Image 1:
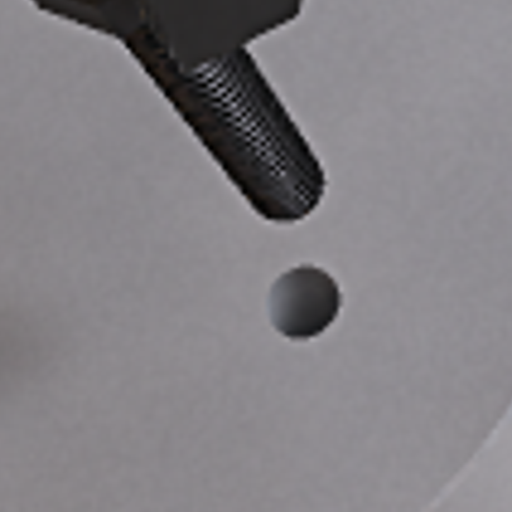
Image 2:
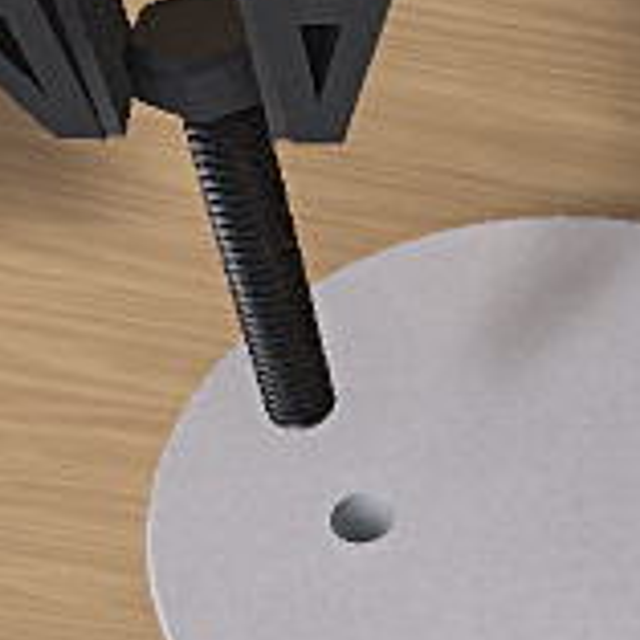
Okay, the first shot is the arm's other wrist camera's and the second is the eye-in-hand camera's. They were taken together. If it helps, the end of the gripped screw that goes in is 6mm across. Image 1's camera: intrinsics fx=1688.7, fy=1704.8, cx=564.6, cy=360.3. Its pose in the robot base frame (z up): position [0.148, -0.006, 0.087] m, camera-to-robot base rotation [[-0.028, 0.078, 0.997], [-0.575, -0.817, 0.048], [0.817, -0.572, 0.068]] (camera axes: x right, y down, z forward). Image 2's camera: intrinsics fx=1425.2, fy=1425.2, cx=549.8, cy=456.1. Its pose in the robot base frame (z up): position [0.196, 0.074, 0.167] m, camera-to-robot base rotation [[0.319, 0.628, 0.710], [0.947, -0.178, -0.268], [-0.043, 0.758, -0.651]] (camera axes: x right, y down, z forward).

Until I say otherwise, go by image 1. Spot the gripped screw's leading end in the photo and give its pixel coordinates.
x=287, y=186
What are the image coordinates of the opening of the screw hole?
x=302, y=302
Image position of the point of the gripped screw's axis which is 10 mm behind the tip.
x=246, y=128
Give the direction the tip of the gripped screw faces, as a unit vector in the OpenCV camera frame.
[0.13, 0.30, 0.95]
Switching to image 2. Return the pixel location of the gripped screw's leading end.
x=301, y=406
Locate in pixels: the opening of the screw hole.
x=363, y=516
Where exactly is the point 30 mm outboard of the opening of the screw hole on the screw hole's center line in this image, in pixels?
x=308, y=289
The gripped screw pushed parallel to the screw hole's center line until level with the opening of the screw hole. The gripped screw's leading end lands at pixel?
x=341, y=555
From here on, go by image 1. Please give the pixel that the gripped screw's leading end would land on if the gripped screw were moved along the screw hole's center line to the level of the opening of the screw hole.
x=357, y=283
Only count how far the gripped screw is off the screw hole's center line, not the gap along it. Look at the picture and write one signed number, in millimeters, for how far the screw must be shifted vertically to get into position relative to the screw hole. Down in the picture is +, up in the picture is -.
+1.4 mm
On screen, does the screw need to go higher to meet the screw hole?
No
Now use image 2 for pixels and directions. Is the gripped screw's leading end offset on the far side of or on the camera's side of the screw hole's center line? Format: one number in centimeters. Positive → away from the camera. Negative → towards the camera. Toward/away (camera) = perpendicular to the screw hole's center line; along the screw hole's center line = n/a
-0.40
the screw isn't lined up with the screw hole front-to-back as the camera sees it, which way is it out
forward, toward the camera
